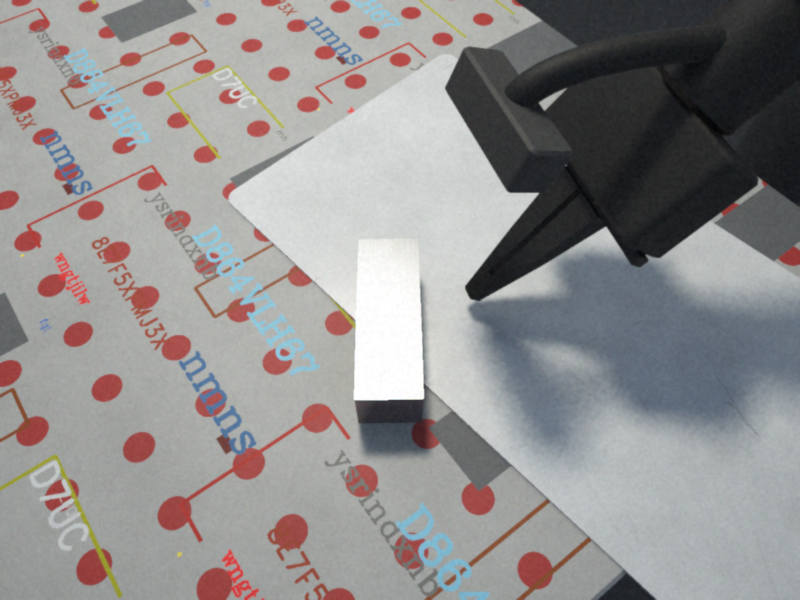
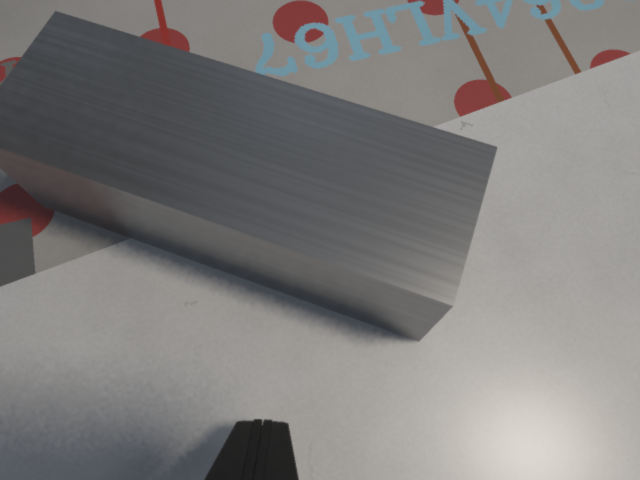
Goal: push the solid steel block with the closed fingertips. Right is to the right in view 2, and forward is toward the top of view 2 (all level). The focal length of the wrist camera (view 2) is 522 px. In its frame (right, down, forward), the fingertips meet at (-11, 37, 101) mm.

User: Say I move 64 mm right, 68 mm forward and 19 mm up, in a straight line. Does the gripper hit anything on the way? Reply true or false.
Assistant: true

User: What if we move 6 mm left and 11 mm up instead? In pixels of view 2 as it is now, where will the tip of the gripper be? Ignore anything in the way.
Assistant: (223, 430)
